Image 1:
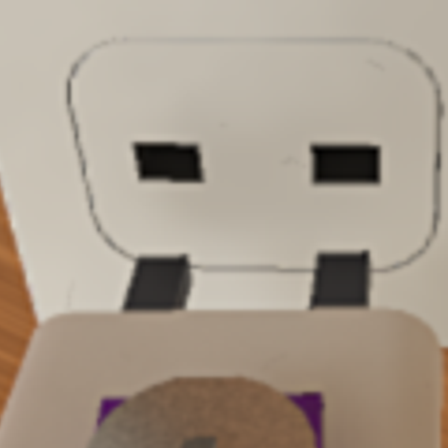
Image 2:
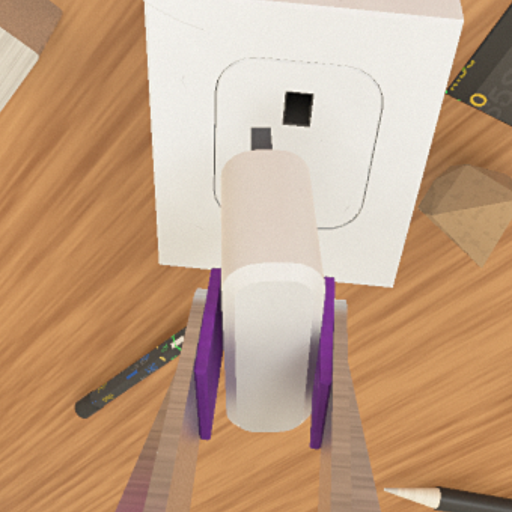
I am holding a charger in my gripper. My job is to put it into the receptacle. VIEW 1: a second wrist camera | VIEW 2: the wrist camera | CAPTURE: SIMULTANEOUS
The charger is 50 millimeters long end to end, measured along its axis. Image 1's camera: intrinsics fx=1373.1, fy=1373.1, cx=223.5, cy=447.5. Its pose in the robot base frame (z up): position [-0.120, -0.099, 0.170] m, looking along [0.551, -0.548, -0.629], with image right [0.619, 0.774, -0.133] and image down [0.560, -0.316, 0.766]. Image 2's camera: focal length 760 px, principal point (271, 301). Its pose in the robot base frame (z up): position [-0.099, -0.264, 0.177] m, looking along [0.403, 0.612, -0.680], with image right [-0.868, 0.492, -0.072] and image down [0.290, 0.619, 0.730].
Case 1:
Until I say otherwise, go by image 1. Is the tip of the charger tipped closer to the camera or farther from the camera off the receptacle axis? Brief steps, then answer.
Tip at (254, 264)
20 mm back along its center line: (232, 369)
If it were straight, that would be at (233, 385)
The difference has a component of 14.7 px closer to the camera
At about 5.99 px/mm, that's 14.7 / 5.99 = 2.5 mm
Its tail end leans asin(2.5 / 20) = 7° that way, so its tip points farther from the camera
So: Farther
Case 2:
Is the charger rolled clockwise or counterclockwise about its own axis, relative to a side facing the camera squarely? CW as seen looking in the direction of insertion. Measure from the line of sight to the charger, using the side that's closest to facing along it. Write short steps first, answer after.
Across its tip, its midline runs from (141, 266) to (371, 262)
Square to the camera, that would run from (140, 241) to (368, 287)
So it's rolled about 15° counterclockwise
So: Counterclockwise
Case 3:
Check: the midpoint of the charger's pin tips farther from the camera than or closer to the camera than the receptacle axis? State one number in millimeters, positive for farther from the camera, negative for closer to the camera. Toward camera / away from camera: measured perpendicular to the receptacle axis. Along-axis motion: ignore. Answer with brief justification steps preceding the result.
Image 1: tip at (254, 264), receptacle at (256, 163)
Image 2: tip at (259, 181), receptacle at (293, 151)
Let g be the gap along the axis, d the offset away from image 1's camera, and s the offset to the right in image 1
s ≈ 1.9 mm
In image 1 it looks 11.8 mm out along the axis: 0.63 g + 0.77 d - 0.01 s = 11.8
In image 2 it looks -6.6 mm across the axis (right is positive): -0.97 d - 0.22 s = -6.6
Solving: g = 11.0 mm, d = 6.4 mm
So: 6.4
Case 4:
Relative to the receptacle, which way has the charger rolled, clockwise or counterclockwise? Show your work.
Across its tip, its midline runs from (141, 266) to (371, 262)
Matched to the receptacle, that would run from (140, 262) to (371, 266)
So it's rolled about 3° counterclockwise
So: Counterclockwise
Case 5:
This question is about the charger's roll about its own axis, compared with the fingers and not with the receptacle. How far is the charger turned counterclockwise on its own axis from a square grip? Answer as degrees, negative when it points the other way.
1
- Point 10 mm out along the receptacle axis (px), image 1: (246, 217)
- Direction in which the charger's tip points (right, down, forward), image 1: [0.13, -0.68, 0.72]
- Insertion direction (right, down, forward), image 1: [0.13, -0.77, 0.63]
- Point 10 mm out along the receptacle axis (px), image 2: (290, 179)
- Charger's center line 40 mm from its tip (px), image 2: (269, 322)
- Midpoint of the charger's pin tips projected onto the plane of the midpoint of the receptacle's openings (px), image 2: (263, 150)
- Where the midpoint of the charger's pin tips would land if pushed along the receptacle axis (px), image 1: (264, 205)
